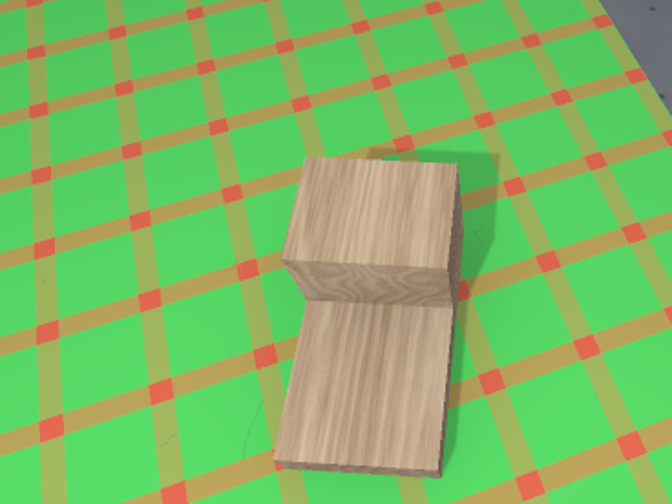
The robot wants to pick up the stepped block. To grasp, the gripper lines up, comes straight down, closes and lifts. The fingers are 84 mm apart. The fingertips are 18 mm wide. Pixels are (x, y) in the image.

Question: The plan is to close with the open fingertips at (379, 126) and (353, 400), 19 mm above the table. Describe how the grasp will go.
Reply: It's held firmly, and lifts cleanly.
